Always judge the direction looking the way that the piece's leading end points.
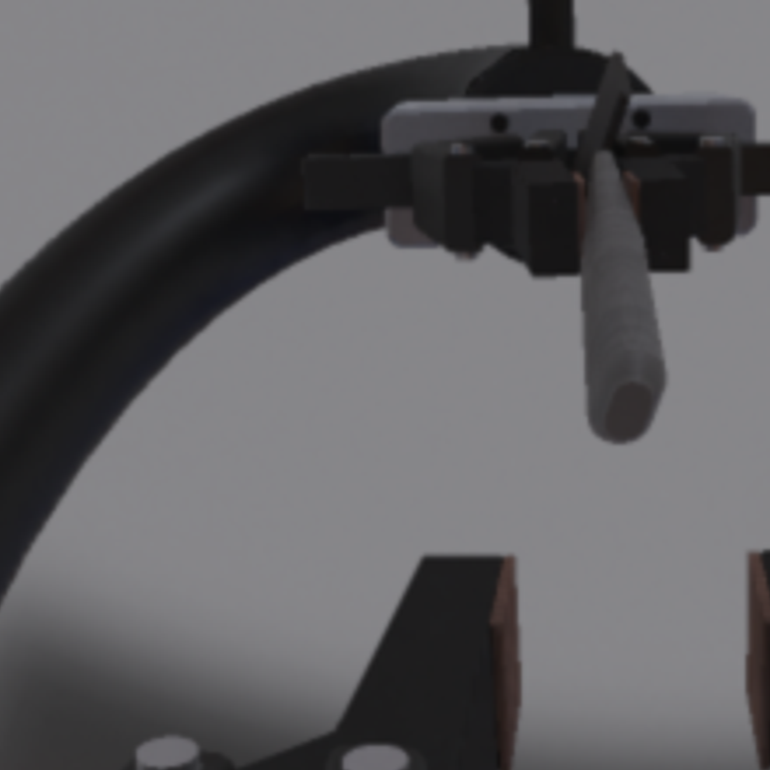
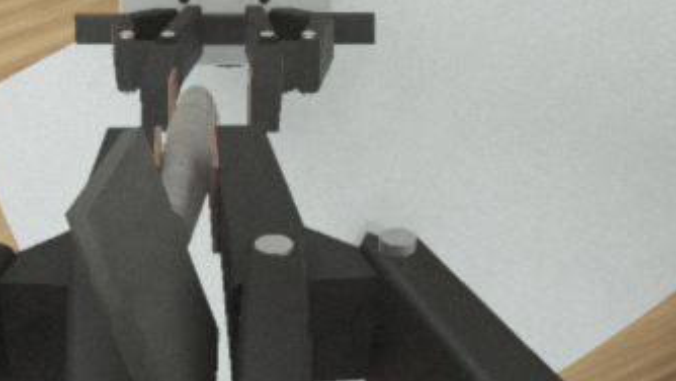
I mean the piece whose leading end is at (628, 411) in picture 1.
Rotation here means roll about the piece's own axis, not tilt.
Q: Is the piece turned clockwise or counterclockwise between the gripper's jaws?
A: Counterclockwise
